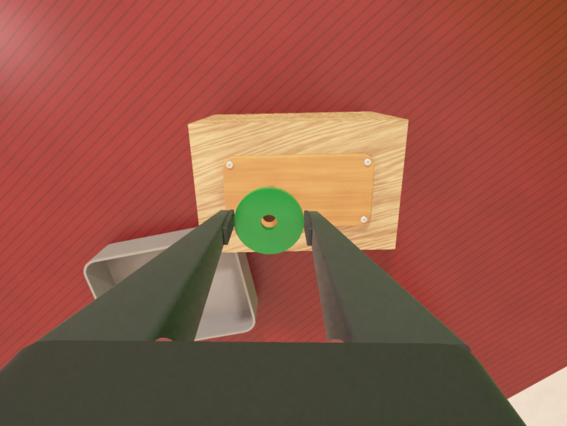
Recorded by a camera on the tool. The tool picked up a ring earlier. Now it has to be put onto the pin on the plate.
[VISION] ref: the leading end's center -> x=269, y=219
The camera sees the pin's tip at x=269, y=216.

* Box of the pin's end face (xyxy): [262, 209, 275, 222]
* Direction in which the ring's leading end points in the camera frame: [0.00, -0.33, 0.94]
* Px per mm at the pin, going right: 1.7
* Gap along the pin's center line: 4.2 mm
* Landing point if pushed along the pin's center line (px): x=269, y=217

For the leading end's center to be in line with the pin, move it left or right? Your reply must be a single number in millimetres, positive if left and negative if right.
0.2

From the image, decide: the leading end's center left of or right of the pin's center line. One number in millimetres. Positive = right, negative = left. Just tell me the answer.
0.2
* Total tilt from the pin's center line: 0 degrees
